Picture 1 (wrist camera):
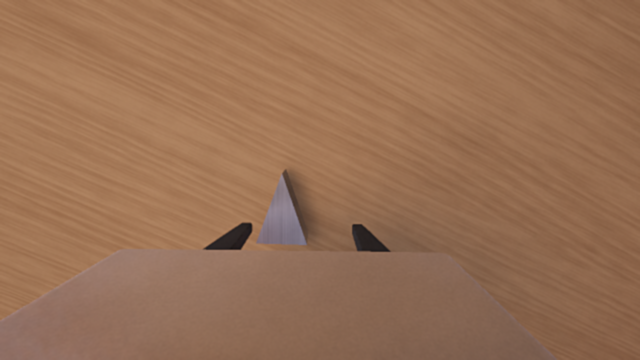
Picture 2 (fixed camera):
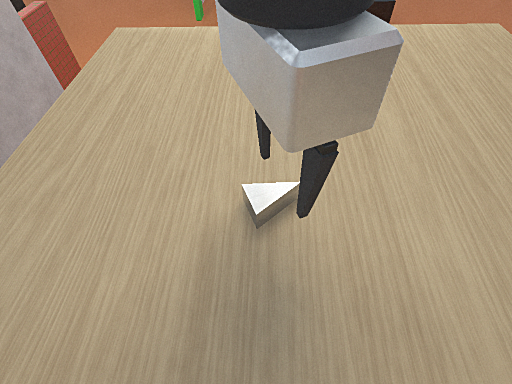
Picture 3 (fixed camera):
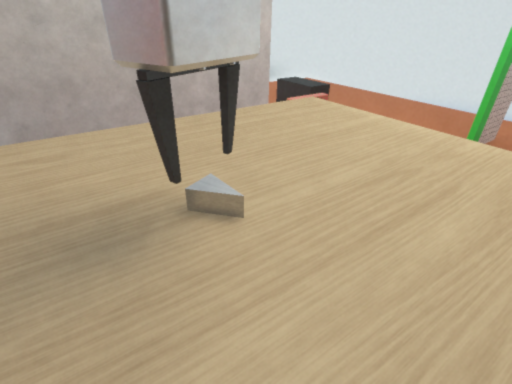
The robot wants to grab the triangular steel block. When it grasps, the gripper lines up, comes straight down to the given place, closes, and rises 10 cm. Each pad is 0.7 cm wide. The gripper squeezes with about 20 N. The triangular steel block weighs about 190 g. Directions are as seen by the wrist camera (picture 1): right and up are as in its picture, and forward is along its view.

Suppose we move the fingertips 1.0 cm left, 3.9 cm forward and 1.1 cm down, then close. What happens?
It's held firmly, and lifts cleanly.
